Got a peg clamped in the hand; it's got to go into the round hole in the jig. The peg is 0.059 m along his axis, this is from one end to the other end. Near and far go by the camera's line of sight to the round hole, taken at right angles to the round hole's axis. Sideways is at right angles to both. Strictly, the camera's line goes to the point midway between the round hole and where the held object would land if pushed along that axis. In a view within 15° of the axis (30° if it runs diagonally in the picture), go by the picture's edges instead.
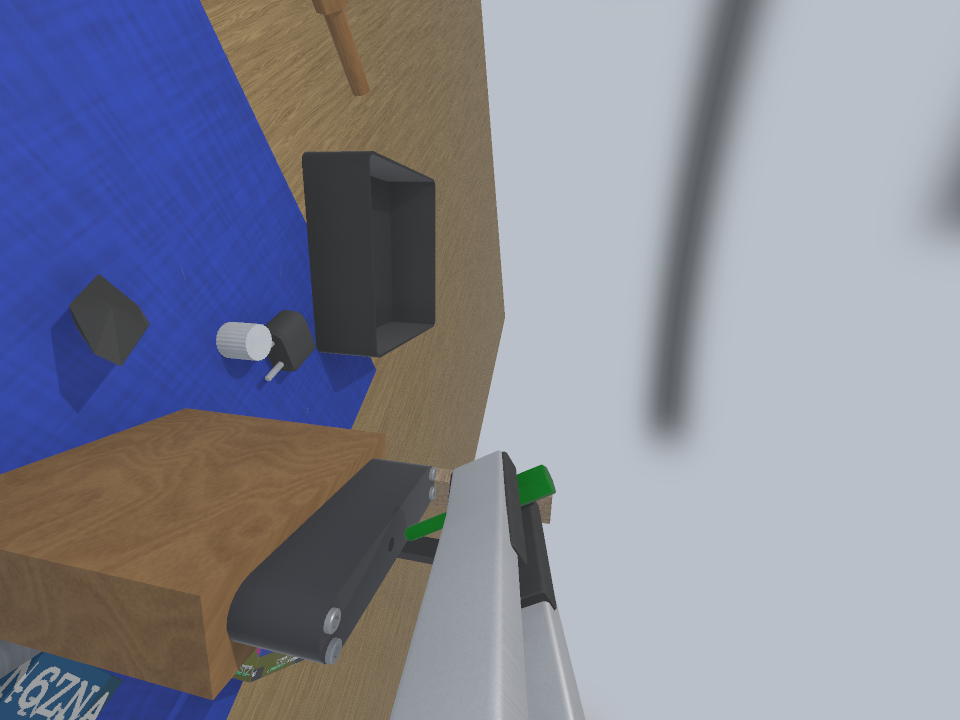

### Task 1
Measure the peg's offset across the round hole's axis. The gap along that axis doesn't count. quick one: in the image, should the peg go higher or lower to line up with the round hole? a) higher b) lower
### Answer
b
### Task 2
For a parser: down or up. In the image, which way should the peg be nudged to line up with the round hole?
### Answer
down
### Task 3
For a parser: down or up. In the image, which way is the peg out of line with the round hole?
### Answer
up
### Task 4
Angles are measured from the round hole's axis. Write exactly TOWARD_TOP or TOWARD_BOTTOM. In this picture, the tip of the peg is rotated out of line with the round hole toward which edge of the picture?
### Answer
TOWARD_BOTTOM
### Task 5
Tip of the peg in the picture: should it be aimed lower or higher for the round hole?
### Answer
higher
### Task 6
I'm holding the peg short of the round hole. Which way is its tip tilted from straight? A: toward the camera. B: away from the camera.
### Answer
B
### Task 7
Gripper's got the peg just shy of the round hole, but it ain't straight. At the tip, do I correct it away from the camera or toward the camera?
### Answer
Toward
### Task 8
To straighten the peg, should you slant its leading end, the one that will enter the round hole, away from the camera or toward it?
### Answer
toward
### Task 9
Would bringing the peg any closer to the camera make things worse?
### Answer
Yes
